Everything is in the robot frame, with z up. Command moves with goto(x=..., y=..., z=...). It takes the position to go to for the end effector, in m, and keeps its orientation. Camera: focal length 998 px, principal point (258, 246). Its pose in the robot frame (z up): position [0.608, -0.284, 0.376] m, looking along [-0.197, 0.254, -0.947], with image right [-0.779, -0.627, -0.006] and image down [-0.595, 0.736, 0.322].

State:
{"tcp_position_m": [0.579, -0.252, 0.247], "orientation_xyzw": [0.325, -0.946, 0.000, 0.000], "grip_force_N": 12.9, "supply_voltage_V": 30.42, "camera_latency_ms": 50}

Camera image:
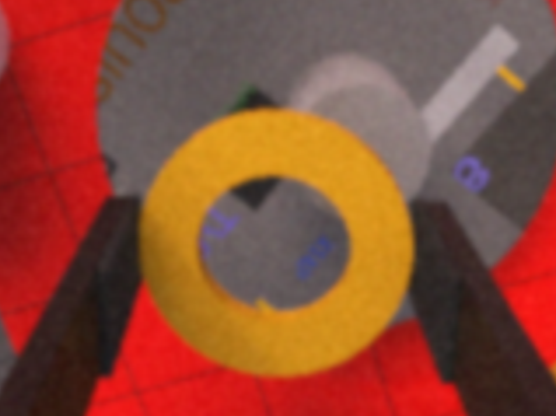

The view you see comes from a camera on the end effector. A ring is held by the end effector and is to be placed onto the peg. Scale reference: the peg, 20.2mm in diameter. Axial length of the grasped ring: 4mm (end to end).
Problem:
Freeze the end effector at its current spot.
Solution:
goto(x=0.579, y=-0.252, z=0.247)
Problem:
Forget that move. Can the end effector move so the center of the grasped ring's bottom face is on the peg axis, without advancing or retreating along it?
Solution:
goto(x=0.575, y=-0.267, z=0.247)
